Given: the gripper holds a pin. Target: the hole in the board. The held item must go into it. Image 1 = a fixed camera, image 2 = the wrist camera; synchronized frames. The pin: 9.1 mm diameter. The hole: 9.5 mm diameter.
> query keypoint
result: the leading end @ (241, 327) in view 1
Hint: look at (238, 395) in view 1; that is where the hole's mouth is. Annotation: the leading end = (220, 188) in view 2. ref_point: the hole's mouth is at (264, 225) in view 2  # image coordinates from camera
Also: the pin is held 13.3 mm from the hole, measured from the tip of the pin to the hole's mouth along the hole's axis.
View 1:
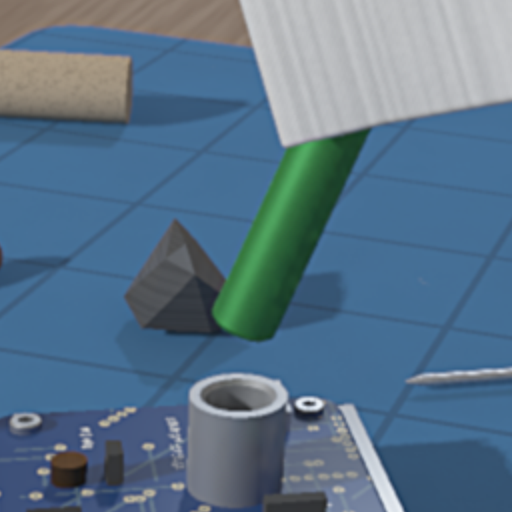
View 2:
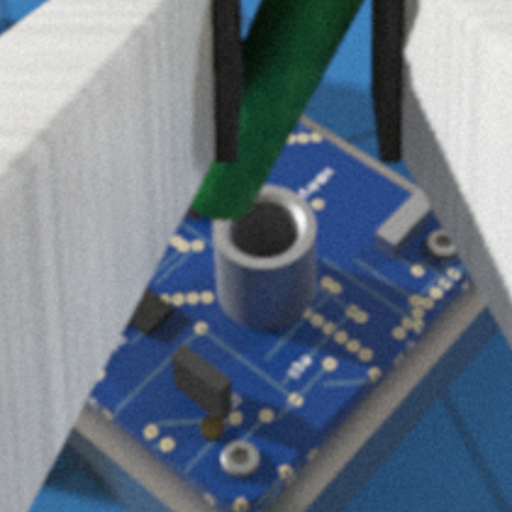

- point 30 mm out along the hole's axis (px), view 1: (246, 194)
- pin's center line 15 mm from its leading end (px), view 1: (286, 231)
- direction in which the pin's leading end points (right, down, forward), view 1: [-0.42, 0.88, 0.22]
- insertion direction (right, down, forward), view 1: [-0.08, 0.95, 0.29]
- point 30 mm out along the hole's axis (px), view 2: (259, 69)
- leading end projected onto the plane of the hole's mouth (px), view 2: (224, 253)
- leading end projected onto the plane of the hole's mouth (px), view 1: (238, 416)
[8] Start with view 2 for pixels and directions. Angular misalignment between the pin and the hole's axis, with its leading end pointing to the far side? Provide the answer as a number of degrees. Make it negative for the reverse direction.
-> 17
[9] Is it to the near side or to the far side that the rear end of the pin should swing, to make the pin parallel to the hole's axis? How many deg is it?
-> far side, 17°
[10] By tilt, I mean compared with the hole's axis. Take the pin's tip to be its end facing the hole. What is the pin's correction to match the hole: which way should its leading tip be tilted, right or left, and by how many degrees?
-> Right, 12 degrees
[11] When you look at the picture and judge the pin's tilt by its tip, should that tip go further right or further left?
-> The tip should go further right.
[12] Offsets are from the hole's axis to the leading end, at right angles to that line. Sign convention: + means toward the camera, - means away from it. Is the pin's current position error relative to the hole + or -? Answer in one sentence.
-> The error is +.
